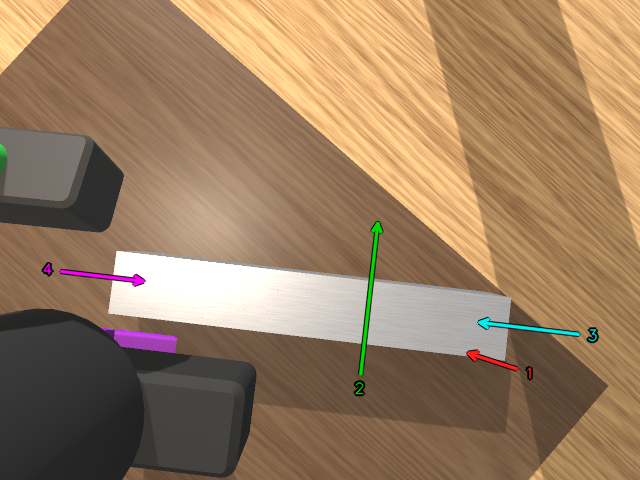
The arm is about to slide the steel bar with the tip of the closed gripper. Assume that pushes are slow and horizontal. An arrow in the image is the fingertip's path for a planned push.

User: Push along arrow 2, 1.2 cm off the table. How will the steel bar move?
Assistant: It slides, and turns counterclockwise by about 40° (seen from above).
